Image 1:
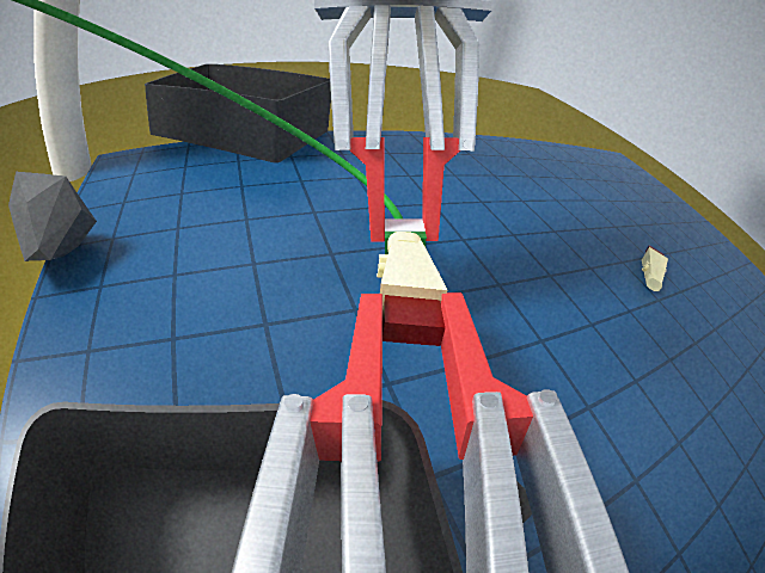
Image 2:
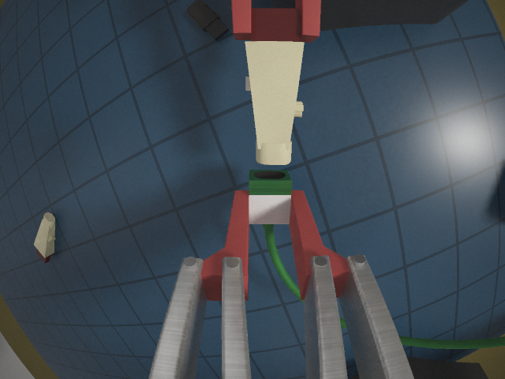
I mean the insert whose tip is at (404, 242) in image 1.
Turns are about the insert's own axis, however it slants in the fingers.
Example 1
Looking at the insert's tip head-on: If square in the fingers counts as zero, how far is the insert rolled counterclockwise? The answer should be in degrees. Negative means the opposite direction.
7
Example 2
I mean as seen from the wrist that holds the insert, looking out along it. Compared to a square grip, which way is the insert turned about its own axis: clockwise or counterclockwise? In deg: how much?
Clockwise, 7°
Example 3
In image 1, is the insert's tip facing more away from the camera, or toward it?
Away
